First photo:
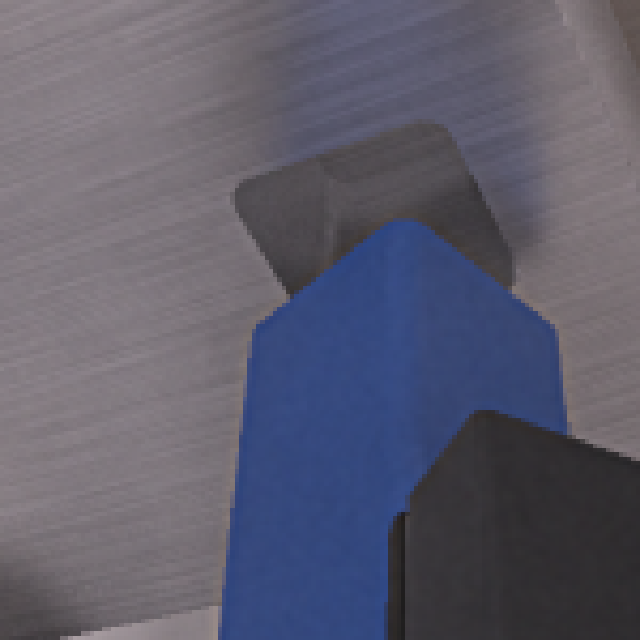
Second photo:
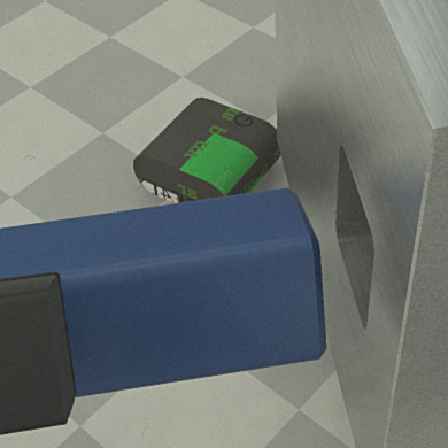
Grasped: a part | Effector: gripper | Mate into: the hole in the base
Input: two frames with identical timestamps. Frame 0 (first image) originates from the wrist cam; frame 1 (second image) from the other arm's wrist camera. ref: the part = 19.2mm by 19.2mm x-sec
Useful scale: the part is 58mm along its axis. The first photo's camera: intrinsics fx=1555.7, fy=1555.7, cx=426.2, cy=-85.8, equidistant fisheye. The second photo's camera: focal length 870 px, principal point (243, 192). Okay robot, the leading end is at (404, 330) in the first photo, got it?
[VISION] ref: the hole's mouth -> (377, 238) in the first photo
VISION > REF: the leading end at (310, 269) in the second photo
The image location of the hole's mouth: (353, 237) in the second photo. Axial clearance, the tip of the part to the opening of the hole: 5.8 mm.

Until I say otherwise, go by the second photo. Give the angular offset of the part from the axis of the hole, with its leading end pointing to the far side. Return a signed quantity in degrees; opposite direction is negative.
0
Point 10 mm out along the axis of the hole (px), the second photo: (281, 247)
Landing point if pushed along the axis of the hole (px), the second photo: (351, 264)
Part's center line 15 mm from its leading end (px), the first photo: (404, 460)
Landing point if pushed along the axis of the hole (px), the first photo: (405, 286)
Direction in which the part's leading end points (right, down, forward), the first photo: [-0.01, -0.44, 0.90]

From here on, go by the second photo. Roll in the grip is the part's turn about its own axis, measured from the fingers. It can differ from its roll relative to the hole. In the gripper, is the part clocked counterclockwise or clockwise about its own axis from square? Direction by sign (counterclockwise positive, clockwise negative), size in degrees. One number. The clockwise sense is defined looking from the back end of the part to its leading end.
-18
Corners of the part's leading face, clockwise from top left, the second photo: (295, 191), (319, 243), (327, 353), (303, 291)

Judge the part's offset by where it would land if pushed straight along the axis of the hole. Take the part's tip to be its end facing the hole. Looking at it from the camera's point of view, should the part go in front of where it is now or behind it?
front

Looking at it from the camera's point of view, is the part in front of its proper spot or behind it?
behind

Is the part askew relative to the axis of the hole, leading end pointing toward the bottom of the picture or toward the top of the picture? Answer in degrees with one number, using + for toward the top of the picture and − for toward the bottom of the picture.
1
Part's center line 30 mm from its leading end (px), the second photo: (98, 301)
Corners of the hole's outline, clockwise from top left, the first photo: (221, 187), (440, 112), (527, 284), (322, 349)
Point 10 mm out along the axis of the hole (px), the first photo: (374, 316)

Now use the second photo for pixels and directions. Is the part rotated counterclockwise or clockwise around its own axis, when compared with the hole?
Counterclockwise

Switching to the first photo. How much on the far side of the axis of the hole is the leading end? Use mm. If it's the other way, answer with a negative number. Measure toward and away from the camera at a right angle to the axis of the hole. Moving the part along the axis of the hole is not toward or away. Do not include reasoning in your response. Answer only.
5.2

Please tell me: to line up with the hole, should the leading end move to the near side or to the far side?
Near side

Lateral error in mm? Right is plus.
2.4 mm
